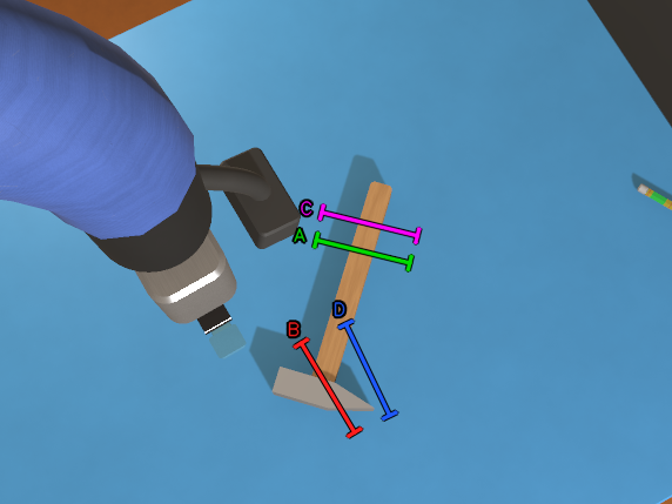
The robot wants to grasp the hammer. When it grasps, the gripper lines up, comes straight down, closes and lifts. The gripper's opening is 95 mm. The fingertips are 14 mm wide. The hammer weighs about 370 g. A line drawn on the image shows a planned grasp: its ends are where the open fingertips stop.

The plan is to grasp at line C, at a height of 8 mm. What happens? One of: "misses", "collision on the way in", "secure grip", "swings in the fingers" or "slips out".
swings in the fingers
